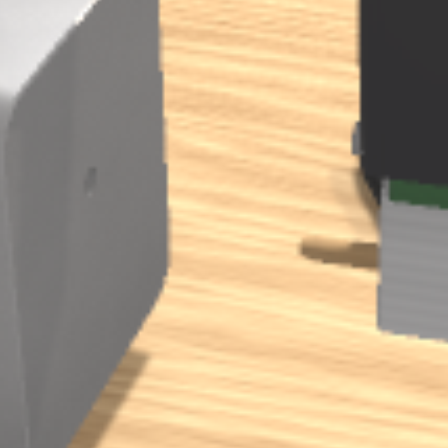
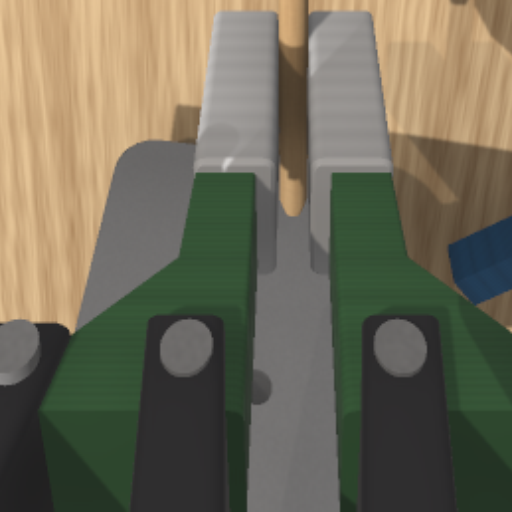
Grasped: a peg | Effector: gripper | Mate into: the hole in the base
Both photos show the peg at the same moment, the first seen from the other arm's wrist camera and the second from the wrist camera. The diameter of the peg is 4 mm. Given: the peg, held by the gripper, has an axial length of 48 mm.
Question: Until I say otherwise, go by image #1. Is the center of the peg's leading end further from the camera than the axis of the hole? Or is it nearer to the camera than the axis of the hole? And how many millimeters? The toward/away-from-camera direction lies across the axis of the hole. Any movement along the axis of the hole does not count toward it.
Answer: further, 1.6 mm
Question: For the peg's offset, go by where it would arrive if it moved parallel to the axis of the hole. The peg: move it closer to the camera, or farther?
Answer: Closer
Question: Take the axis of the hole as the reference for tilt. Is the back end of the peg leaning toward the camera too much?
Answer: No
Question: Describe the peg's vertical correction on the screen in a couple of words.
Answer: Move it up
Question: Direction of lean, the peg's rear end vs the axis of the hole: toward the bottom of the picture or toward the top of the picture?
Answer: up
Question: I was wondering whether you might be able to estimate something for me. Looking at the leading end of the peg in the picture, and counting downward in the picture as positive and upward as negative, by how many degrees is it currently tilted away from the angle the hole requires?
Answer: +5.9°
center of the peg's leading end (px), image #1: [300, 246]
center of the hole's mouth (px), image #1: [89, 182]
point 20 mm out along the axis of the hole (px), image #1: [201, 210]
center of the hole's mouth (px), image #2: [256, 386]
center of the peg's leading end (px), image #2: [293, 208]
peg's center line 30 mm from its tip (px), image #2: [293, 44]
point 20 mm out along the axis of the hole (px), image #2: [275, 302]
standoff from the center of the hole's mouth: 36.9 mm
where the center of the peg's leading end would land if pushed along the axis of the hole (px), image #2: [256, 371]
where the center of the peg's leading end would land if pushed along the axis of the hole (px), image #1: [91, 192]
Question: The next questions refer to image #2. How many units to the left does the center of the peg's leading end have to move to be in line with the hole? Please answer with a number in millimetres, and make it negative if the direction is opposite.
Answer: -0.6
